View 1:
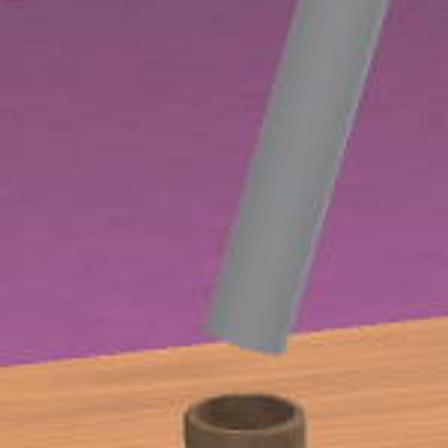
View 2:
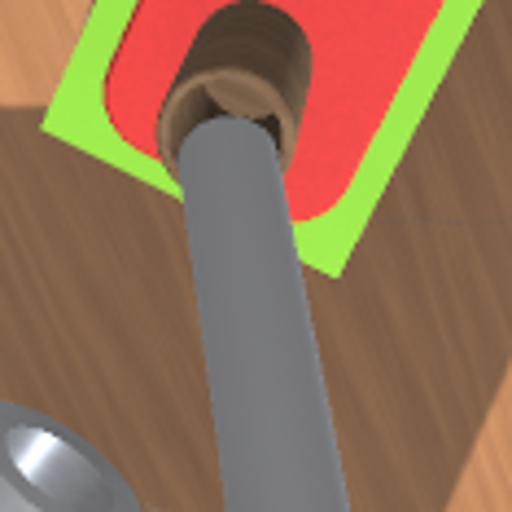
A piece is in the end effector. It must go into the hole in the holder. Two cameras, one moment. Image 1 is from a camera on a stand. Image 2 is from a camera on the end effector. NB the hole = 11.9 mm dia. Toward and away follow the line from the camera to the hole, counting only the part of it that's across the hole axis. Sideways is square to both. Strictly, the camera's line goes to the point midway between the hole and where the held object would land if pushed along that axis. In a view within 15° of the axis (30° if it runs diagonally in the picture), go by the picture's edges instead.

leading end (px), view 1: [243, 340]
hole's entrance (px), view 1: [244, 412]
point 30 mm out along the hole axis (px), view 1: [238, 165]
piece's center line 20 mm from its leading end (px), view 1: [291, 177]
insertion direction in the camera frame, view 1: [-0.01, 0.91, 0.41]
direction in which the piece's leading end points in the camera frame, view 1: [-0.30, 0.93, 0.23]
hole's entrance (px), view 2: [225, 138]
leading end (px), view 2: [228, 160]
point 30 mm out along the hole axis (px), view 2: [195, 222]
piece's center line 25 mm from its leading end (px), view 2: [253, 309]
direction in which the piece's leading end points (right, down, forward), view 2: [-0.16, -0.68, 0.71]
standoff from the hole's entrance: 8.6 mm
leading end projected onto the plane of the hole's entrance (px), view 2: [235, 139]
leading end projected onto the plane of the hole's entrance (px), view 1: [245, 409]

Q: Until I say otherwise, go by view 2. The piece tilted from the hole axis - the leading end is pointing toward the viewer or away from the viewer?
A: toward

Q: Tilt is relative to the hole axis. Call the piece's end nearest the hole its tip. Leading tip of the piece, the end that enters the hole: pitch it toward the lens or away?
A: Away

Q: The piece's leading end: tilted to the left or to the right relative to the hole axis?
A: left

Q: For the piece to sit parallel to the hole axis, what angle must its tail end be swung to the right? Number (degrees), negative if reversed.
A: -15.0
